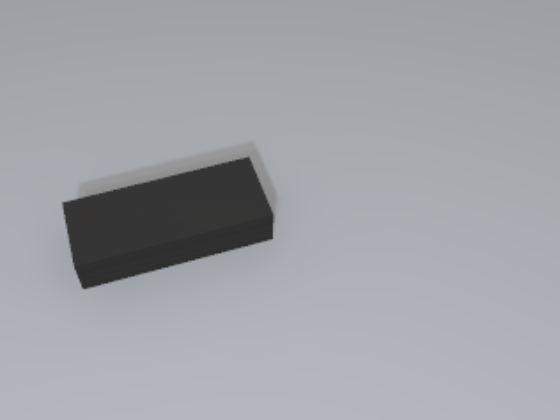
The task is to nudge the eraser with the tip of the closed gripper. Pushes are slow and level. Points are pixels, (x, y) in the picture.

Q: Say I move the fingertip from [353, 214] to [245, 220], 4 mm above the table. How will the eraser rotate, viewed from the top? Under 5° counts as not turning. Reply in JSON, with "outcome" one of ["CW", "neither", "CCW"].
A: {"outcome": "neither"}
